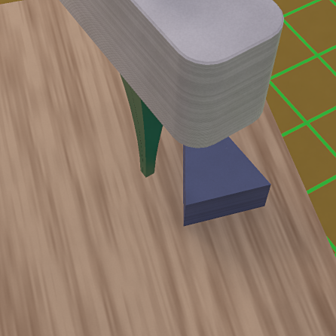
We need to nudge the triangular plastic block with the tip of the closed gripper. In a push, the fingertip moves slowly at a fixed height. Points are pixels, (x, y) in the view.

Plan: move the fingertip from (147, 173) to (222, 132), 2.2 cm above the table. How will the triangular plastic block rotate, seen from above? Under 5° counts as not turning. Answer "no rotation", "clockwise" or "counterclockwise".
clockwise
